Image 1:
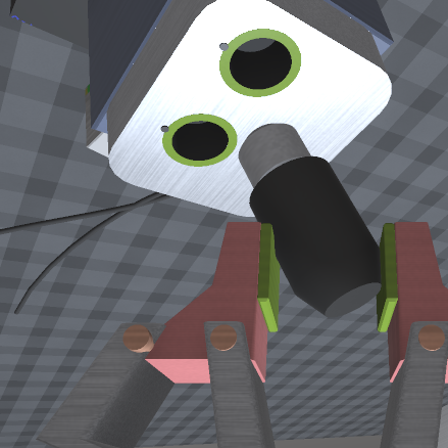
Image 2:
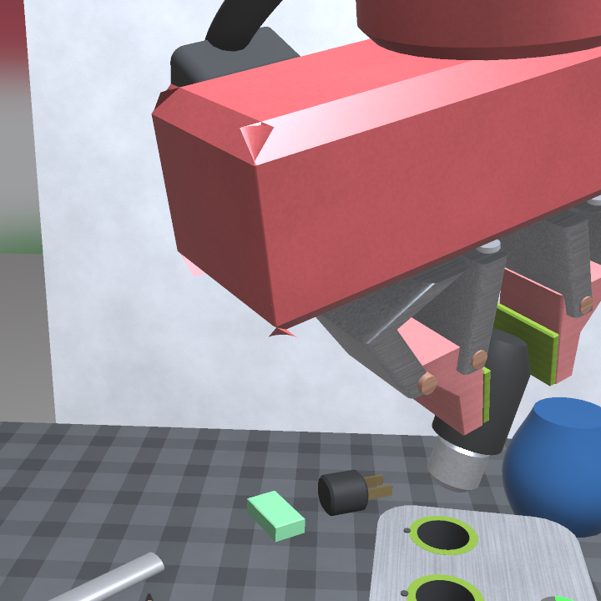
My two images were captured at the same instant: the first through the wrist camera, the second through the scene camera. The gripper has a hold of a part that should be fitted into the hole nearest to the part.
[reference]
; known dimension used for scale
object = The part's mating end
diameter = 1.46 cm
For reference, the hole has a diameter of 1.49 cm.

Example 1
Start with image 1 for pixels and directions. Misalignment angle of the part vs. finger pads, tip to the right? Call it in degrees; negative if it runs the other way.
-27
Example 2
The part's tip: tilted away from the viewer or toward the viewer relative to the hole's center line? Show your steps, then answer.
If it were straight, the part would be seen about 47° from end-on
It's seen about 55° from end-on
Its tail end leans 55 - 47 = 8° away from the viewer, so its tip points toward the viewer
=> Toward
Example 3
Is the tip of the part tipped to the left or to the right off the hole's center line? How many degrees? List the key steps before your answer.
Tip at (264, 139)
30 mm back along its center line: (323, 246)
If it were straight, that would be at (288, 249)
The difference has a component of 34.8 px to the right
At about 4.89 px/mm, that's 34.8 / 4.89 = 7.1 mm
Its tail end leans asin(7.1 / 30) = 14° that way, so its tip points to the left
=> 14° left
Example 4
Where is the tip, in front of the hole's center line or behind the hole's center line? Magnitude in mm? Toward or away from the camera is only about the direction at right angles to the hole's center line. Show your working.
Image 1: tip at (264, 139), hole at (260, 64)
Image 2: tip at (450, 482), hole at (443, 534)
Let g be the gap along the axis, d the offset away from image 1's camera, and s the offset to the right in image 1
s ≈ -3.1 mm
In image 1 it looks 15.6 mm out along the axis: 0.65 g + 0.76 d + 0.01 s = 15.6
In image 2 it looks 13.9 mm out along the axis: 0.84 g - 0.36 d + 0.4 s = 13.9
Solving: g = 19.6 mm, d = 3.8 mm
=> 3.8 mm behind
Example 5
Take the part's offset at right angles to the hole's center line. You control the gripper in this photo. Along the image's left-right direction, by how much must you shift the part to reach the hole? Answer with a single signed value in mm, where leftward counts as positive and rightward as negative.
-3.1 mm
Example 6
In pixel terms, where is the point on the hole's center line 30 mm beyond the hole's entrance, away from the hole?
(283, 160)
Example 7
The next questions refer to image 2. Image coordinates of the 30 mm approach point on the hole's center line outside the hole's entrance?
(450, 439)
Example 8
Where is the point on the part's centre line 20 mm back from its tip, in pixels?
(474, 416)
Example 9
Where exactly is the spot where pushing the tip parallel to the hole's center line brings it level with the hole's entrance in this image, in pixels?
(445, 544)
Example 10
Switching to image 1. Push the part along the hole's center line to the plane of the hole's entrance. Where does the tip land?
(251, 80)
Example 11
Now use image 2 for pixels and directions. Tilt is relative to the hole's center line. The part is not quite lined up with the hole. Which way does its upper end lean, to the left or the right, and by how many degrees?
To the right, 14°
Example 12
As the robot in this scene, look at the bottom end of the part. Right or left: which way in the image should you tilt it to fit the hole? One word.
right
